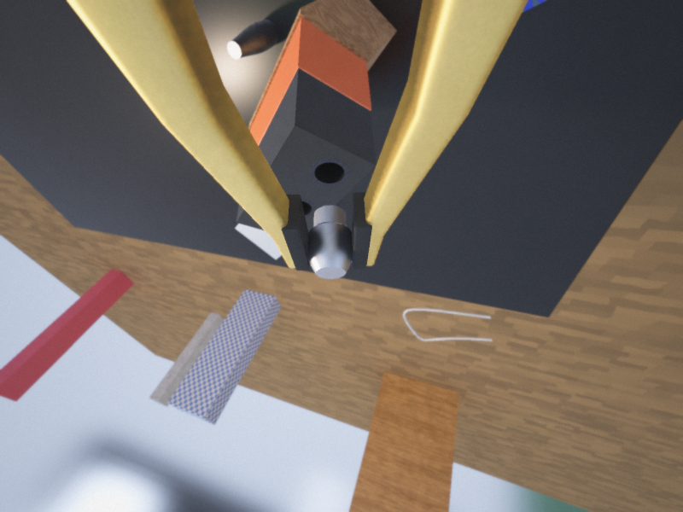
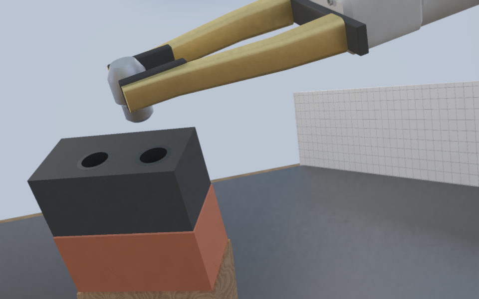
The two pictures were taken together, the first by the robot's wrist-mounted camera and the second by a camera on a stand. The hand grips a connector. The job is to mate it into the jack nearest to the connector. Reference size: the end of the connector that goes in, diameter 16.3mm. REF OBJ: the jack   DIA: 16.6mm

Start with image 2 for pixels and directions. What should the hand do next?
It's lined up and straight, so guide it straight in.
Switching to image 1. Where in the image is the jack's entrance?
[329, 173]
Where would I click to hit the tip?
[330, 211]
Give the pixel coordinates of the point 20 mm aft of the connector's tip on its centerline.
[330, 245]
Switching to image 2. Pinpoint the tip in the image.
[140, 117]
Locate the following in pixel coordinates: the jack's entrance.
[153, 155]
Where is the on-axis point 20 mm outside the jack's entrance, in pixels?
[143, 126]
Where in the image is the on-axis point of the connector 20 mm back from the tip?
[130, 86]
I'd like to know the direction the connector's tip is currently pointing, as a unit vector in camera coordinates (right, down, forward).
[0.20, 0.84, 0.51]
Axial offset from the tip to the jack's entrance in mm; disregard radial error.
25.5 mm
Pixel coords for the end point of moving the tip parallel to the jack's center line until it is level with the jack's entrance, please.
[153, 155]
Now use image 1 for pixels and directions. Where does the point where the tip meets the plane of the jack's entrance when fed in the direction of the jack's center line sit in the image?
[329, 173]
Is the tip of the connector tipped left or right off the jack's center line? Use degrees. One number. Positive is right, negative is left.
0
